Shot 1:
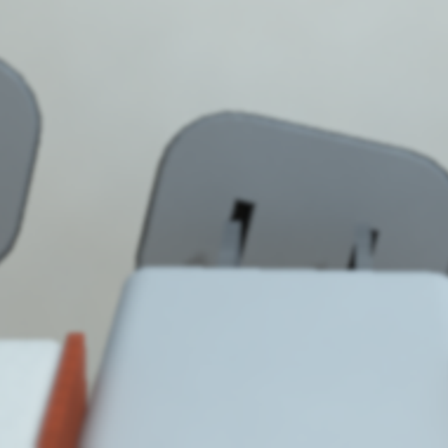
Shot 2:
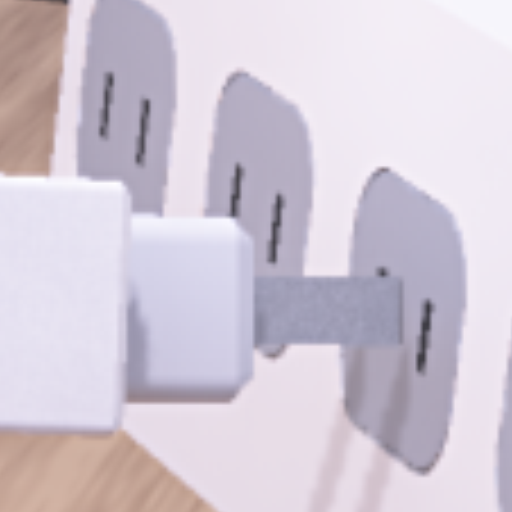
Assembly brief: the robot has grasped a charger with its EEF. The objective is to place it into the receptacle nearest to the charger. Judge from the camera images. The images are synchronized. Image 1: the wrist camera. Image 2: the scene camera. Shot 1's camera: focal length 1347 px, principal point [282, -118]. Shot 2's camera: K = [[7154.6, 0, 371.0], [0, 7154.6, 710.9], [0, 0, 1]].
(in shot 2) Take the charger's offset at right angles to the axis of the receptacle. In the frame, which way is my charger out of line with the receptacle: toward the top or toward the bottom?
top

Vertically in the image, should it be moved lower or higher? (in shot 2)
Lower

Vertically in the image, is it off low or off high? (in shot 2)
High

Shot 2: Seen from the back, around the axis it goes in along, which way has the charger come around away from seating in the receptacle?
Counterclockwise

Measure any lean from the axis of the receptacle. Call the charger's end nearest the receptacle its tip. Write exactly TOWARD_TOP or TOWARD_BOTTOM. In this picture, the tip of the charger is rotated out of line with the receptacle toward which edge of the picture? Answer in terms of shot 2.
TOWARD_TOP

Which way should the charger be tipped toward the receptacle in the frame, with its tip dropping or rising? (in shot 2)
dropping

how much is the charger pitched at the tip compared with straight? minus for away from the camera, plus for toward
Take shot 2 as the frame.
+2.3°

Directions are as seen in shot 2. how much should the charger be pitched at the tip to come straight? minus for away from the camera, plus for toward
-2.3°

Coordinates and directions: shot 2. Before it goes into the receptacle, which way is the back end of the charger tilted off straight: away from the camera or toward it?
The back end is tilted 2.3° away from the camera.
